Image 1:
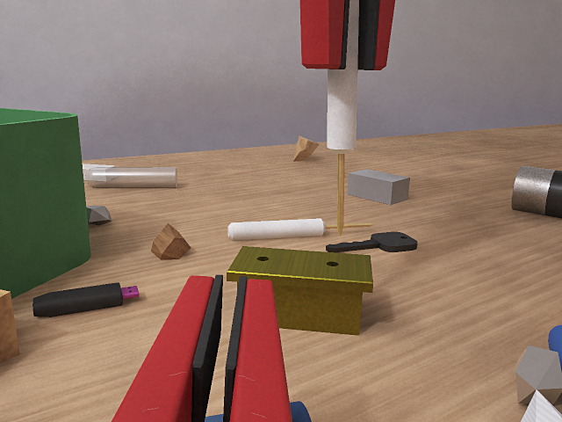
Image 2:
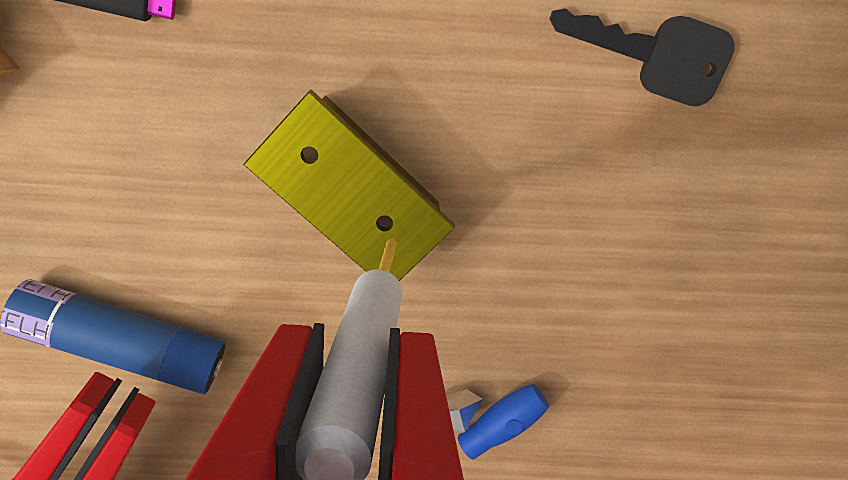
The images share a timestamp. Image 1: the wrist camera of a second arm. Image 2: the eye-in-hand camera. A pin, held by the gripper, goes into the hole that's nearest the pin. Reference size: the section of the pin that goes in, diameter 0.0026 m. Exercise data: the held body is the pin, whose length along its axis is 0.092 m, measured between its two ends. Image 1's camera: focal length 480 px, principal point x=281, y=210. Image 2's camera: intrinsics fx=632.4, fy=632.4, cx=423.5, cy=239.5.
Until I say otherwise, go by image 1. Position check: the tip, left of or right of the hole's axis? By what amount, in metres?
0.0023 m right

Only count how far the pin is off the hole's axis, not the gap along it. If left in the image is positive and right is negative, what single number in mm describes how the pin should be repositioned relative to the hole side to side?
+2.3 mm

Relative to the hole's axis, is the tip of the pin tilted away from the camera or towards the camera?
Away

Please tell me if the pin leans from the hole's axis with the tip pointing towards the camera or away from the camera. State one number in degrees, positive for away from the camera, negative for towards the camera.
2

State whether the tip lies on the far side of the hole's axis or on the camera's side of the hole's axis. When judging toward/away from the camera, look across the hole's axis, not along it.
Far side

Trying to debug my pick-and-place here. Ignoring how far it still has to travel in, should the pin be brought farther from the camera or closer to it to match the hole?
Closer

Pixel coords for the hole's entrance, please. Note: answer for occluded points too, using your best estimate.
x=332, y=263

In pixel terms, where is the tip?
x=340, y=236

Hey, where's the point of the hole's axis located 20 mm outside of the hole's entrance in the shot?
x=335, y=215

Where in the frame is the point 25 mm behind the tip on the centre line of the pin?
x=341, y=174

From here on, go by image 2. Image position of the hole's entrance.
x=384, y=223

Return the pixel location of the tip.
x=392, y=238

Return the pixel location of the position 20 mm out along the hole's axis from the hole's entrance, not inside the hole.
x=380, y=247

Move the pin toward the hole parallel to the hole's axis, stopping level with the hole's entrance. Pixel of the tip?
x=394, y=225

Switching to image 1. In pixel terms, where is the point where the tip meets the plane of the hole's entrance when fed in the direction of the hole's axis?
x=338, y=262

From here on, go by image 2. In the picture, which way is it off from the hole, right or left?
right

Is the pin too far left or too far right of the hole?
right

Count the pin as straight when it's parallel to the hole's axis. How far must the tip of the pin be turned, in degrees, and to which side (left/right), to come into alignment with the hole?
3 degrees, left

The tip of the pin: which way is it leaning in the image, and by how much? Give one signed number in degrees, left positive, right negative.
-3°
